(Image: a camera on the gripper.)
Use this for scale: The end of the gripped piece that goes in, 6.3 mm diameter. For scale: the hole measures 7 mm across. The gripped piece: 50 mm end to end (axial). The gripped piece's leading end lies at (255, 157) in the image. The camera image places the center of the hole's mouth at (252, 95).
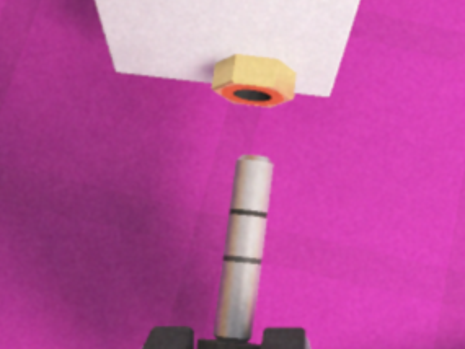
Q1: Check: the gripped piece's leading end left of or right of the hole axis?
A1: Right
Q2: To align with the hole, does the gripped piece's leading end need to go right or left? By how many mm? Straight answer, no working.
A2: Left, 1.8 mm
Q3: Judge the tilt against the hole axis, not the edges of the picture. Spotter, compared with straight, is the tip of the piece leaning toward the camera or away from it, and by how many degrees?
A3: Toward the camera, 8°
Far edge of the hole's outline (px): (251, 101)
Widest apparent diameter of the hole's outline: 40 px
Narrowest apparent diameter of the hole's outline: 12 px
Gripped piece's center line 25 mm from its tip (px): (235, 310)
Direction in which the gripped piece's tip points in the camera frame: [0.10, -0.96, 0.27]
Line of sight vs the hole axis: 72°
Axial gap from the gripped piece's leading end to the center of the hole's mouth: 11.5 mm
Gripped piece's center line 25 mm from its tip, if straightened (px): (236, 309)
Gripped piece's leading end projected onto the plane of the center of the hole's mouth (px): (263, 92)
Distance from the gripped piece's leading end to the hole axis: 2.9 mm
